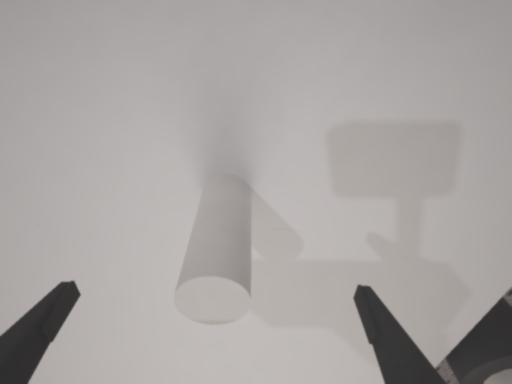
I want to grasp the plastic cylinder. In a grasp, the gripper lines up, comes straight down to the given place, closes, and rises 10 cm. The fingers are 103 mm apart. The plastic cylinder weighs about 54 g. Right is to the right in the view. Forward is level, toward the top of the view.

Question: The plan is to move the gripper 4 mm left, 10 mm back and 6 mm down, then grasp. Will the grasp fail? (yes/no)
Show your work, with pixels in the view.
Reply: Open fingertips: [85, 291] and [336, 294]
Their height above the table: 76 mm
Way in: clear.
The fingers overlap it by 3 mm from their tips.
Width at the pads: 30 mm
Once gripped, the pads press on it head-on.
Weight: about 54 g
Center of mass: [221, 236], 2 mm horizontally from the middle of where it's gripped
The pads can hold that.
Answer: no
